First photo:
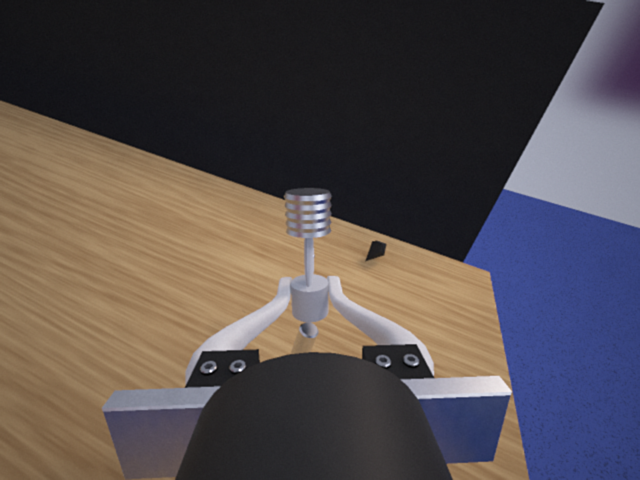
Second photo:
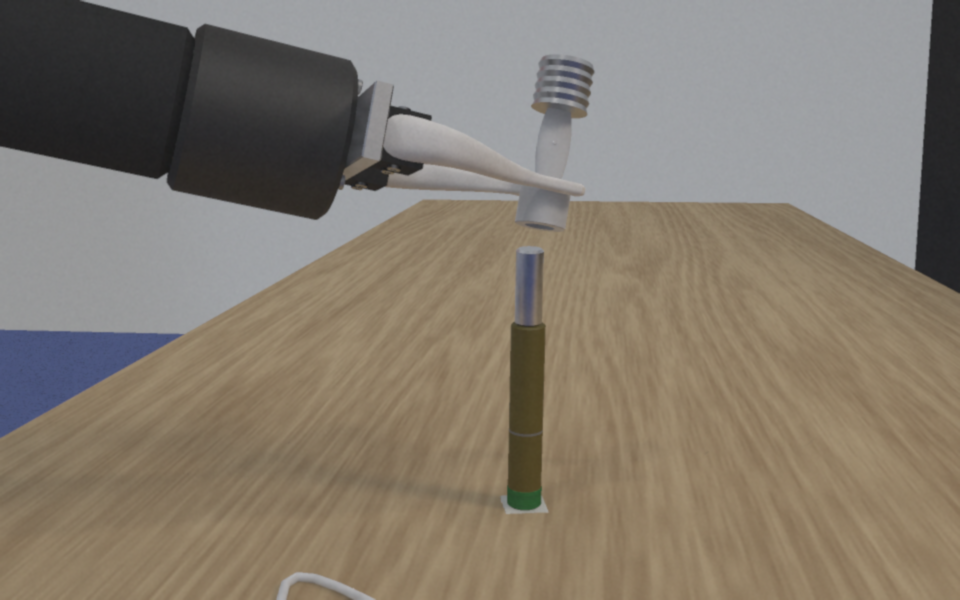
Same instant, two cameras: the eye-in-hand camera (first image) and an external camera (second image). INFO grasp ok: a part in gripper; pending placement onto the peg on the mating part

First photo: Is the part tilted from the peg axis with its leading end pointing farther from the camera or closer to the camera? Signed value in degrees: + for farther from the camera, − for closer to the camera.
-10

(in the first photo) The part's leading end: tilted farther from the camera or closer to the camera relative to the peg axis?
Closer

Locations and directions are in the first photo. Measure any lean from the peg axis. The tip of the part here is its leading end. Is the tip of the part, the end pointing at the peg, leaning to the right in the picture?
Yes

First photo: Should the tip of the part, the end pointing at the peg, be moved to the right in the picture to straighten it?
No

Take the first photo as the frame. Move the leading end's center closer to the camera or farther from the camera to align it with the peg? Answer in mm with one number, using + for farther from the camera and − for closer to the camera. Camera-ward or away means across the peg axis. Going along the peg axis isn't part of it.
-3.5
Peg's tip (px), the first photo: (309, 328)
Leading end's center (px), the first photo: (310, 312)
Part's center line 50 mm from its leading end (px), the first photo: (308, 215)
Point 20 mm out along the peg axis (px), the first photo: (319, 301)
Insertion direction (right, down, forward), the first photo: [-0.26, 0.81, 0.53]
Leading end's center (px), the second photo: (539, 226)
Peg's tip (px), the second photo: (530, 248)
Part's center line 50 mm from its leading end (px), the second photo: (562, 91)
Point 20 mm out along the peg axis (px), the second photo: (531, 193)
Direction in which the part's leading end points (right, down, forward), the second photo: [-0.17, 0.98, -0.07]
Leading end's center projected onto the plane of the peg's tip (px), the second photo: (539, 247)
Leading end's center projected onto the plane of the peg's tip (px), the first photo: (306, 322)
